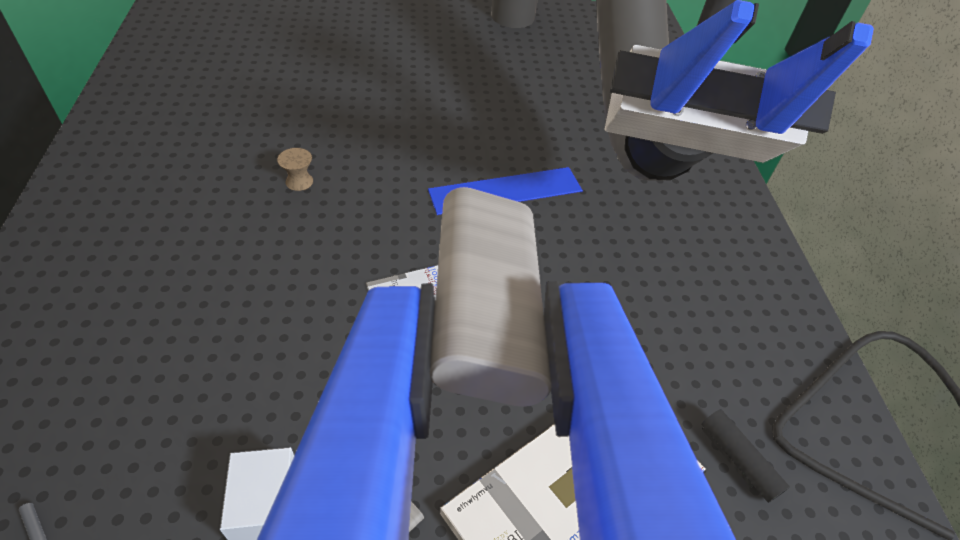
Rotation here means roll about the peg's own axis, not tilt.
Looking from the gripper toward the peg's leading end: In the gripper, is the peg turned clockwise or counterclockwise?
Clockwise
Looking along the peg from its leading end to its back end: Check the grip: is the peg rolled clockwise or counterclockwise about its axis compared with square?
Counterclockwise
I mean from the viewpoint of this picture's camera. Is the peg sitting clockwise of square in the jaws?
Yes
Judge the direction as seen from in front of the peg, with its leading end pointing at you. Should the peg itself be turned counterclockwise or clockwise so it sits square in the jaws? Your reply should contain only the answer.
Clockwise
